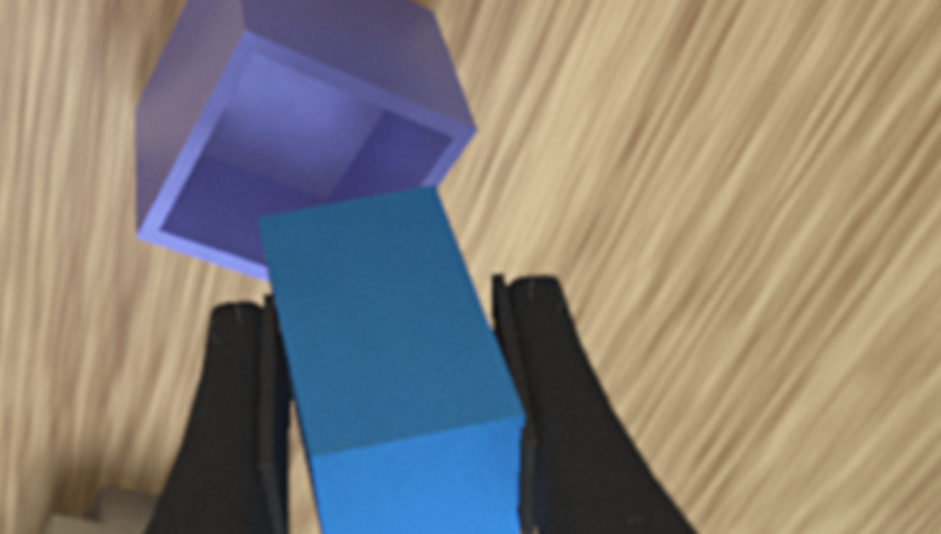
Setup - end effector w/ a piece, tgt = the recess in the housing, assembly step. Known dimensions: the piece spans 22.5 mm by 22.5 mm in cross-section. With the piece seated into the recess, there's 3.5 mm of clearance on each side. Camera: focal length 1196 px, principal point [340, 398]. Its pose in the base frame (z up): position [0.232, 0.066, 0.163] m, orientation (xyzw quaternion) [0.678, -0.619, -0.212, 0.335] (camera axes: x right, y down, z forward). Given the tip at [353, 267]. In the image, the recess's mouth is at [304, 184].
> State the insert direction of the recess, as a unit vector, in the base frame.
[0.00, 0.00, -1.00]
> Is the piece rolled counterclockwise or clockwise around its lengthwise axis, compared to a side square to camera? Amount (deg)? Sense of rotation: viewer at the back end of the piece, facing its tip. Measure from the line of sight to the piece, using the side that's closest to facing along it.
8° clockwise
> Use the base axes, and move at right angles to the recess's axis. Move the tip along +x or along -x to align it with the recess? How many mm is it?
4.4 mm +x
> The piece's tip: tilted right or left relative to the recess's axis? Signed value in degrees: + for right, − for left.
-3
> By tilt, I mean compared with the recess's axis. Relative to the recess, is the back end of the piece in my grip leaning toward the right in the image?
Yes
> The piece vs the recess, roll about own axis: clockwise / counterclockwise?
Counterclockwise
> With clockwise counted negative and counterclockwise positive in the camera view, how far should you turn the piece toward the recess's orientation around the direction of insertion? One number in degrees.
-34°
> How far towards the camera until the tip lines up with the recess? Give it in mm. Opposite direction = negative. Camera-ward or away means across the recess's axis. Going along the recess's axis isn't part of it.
5.9
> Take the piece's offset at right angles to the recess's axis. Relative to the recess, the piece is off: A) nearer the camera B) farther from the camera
B
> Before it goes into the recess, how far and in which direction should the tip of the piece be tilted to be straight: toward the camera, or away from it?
2° away from the camera
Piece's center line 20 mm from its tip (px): [385, 377]
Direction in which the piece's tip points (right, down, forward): [-0.18, -0.73, 0.66]
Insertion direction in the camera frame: [-0.13, -0.72, 0.69]
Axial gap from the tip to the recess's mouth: 11.7 mm
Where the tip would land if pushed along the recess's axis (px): [342, 213]
